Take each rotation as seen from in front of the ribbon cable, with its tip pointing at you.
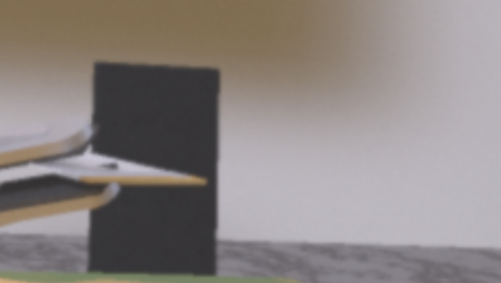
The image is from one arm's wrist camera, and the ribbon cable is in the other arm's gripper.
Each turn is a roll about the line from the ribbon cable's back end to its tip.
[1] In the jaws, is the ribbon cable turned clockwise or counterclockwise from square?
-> clockwise
